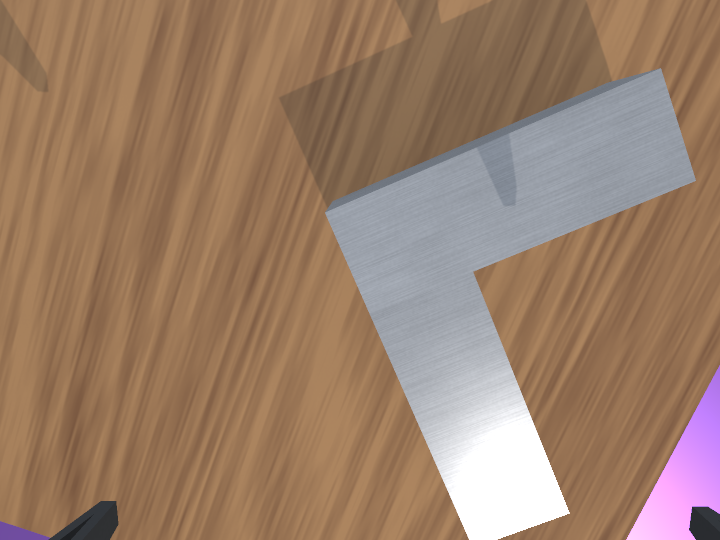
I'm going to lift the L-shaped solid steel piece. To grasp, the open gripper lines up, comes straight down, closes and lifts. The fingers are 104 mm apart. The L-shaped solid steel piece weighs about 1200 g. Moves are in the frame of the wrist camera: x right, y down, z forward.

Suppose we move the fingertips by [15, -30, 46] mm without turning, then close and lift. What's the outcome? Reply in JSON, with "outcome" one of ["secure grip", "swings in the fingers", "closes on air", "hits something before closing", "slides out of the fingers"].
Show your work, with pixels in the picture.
Open fingertips: [248, 325] and [649, 326]
Their height above the table: 36 mm
Way in: clear.
Between the pads: nothing. They close 4 mm short of it.
Answer: {"outcome": "closes on air"}
